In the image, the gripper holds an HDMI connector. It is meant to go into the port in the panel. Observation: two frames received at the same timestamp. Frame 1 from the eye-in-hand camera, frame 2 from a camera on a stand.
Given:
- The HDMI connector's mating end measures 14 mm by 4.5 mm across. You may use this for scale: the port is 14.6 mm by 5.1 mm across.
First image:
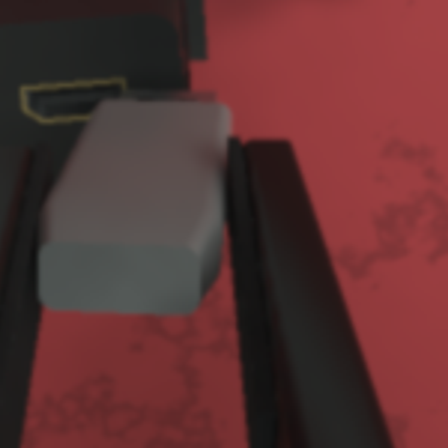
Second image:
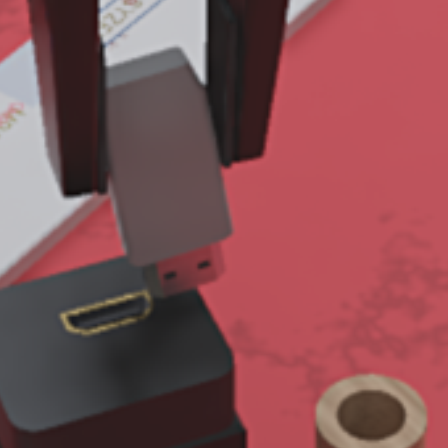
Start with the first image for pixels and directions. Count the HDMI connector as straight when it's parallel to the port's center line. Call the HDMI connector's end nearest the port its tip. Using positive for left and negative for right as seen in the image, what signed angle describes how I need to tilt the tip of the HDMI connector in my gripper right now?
7°
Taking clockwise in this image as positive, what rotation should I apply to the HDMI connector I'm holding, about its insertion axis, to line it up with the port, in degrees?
-4°
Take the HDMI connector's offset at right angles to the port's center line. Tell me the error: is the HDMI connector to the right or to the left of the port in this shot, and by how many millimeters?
To the right, 14 millimeters
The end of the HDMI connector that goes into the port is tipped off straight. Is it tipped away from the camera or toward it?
away
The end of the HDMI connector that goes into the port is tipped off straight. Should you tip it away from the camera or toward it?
toward
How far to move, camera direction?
2 mm away from the camera.
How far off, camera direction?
2 mm too close to the camera.
